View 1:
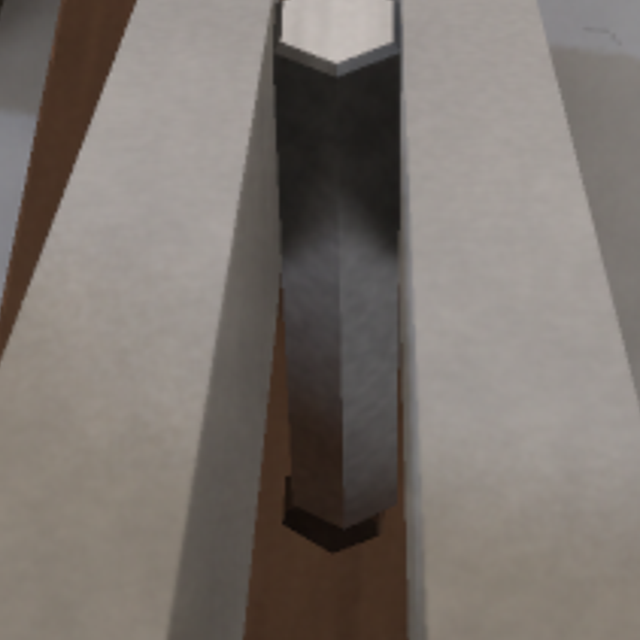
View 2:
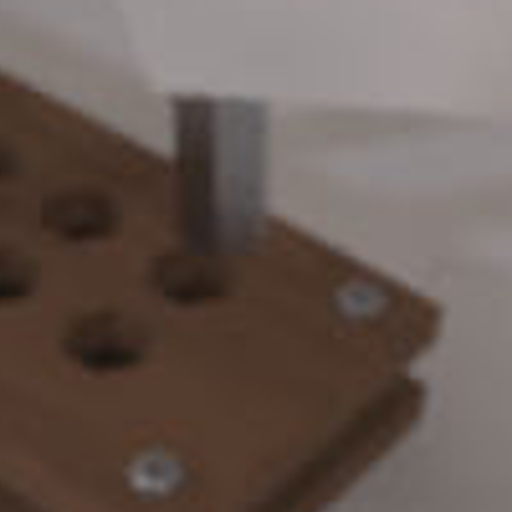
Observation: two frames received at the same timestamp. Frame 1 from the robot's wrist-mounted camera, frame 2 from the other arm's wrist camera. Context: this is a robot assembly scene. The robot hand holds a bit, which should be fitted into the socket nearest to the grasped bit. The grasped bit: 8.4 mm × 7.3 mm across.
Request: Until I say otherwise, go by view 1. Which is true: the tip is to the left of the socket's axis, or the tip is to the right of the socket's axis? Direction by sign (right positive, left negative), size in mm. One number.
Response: 0.5

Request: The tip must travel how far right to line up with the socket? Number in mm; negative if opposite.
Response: -0.5

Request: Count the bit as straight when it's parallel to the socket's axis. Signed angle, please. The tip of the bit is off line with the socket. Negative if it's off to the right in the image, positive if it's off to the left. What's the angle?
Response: -7°

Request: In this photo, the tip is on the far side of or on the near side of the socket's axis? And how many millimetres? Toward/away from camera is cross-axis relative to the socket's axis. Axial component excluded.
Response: 2.9 mm to the near side

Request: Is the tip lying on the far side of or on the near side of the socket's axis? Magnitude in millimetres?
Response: 2.9 mm to the near side

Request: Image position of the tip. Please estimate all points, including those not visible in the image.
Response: [344, 484]

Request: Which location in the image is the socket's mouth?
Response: [334, 505]

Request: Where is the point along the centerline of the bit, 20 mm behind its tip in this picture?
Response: [341, 294]

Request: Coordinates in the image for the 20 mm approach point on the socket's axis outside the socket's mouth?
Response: [368, 329]

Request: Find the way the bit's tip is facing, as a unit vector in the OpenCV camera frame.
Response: [0.00, 0.73, 0.68]

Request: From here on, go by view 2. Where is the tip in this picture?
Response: [223, 232]

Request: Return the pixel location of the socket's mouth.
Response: [190, 275]

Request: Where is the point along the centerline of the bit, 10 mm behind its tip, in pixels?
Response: [221, 146]

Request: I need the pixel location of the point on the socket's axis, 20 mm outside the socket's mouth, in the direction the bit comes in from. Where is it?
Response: [205, 91]

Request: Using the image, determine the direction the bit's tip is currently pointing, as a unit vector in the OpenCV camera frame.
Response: [0.11, 0.64, 0.76]

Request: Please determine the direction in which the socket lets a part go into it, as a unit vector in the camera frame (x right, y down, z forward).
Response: [0.02, 0.71, 0.70]

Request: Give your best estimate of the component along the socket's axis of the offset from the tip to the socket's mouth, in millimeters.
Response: 6.6

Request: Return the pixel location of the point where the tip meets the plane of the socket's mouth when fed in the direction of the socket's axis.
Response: [217, 289]

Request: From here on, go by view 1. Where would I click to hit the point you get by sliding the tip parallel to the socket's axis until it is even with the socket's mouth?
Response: [334, 538]
